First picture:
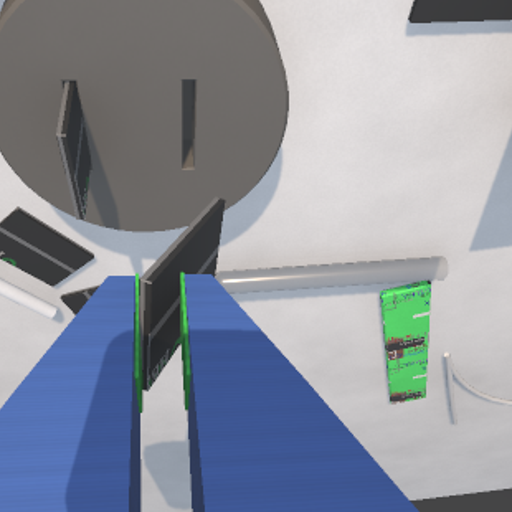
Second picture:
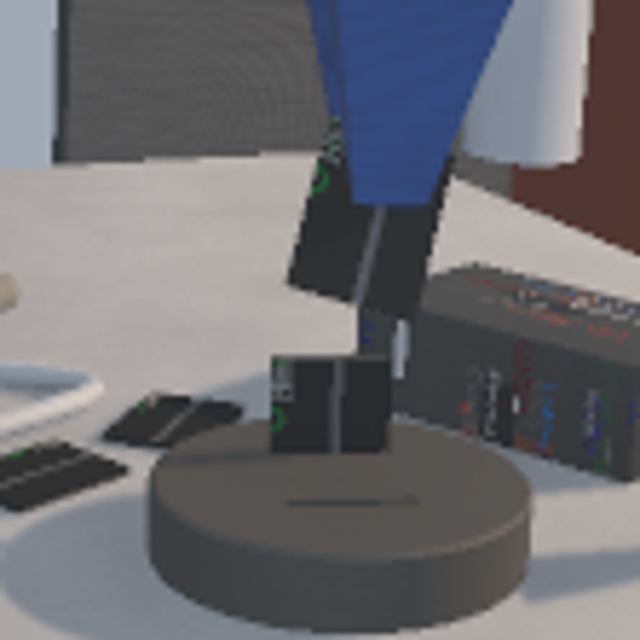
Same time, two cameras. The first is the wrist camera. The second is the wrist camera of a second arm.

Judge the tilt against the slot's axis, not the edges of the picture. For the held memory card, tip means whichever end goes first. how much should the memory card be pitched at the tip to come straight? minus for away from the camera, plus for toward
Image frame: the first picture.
+20°

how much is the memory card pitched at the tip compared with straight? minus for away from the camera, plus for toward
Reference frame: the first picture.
-20°

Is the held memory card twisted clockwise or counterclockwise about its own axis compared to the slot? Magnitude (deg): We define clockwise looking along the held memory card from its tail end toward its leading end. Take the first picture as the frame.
clockwise, 1 deg

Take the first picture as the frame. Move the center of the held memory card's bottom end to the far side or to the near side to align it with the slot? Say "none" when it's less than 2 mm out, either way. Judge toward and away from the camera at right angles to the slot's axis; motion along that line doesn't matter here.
near side

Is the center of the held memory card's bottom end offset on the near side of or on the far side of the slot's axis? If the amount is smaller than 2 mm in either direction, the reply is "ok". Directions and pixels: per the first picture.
far side

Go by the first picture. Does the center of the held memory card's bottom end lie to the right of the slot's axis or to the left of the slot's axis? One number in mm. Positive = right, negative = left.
3.2

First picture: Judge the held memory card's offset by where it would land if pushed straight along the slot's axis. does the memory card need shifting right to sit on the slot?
no

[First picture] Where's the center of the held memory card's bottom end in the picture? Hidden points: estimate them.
(214, 250)

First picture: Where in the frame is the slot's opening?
(188, 128)

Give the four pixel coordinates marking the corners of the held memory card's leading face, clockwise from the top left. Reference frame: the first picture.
(215, 196), (225, 199), (212, 296), (203, 294)

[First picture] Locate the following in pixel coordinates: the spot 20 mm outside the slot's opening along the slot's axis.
(193, 181)

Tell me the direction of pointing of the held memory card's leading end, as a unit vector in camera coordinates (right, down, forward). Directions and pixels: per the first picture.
[0.38, -0.56, 0.74]

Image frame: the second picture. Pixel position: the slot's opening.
(352, 501)

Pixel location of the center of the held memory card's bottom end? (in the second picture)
(350, 303)

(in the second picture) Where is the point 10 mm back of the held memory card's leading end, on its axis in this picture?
(363, 250)

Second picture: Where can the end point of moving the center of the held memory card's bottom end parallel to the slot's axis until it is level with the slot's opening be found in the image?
(340, 509)

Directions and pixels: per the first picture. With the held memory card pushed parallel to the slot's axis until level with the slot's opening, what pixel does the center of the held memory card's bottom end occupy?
(202, 137)

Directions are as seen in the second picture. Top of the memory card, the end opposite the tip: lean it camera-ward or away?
Camera-ward

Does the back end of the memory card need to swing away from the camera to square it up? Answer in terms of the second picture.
No
